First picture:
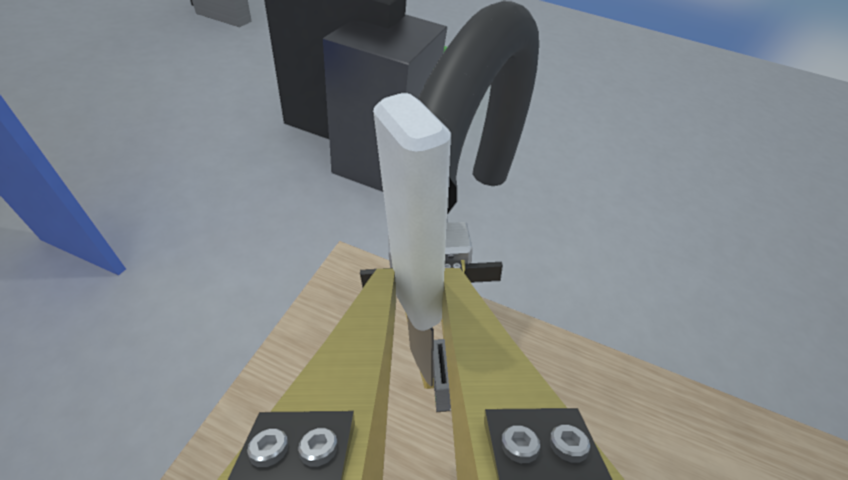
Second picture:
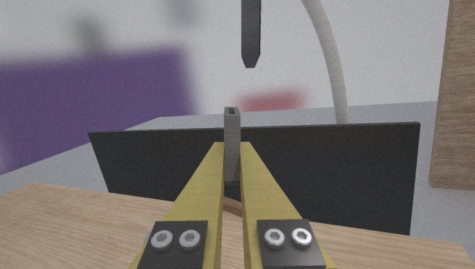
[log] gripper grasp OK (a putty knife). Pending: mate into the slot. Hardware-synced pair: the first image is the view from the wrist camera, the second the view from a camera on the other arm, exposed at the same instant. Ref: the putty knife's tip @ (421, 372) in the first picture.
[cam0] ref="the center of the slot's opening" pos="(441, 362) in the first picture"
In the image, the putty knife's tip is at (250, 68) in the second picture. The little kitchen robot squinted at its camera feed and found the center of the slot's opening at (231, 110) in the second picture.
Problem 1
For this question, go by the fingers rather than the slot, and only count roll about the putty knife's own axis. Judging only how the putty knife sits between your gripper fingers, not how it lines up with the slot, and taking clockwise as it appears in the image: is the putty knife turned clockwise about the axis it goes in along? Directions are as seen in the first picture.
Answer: No
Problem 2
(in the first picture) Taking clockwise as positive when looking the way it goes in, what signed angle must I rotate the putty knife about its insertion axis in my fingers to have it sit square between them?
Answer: 27°
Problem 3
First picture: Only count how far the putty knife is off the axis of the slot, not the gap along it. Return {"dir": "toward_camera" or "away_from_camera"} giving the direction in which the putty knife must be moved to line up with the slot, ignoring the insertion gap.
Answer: {"dir": "away_from_camera"}
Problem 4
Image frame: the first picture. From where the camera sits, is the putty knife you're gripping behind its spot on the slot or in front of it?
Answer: In front
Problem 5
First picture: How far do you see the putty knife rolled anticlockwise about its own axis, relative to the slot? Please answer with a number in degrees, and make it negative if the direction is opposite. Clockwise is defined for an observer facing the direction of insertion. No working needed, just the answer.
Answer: +24
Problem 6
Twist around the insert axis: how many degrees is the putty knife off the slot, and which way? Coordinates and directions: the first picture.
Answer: 24°, counterclockwise
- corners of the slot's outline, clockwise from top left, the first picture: (437, 343), (442, 343), (446, 383), (441, 383)
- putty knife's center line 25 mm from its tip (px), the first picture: (420, 352)
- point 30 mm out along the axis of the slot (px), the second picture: (231, 62)
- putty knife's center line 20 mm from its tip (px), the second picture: (250, 37)
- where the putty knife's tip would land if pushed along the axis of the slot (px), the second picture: (249, 106)
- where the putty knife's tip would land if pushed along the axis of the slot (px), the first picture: (422, 389)
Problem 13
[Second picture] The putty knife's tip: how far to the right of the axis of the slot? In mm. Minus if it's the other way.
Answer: +12.4
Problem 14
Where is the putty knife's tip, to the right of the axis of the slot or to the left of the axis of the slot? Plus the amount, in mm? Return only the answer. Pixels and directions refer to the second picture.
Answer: 12.4 mm right
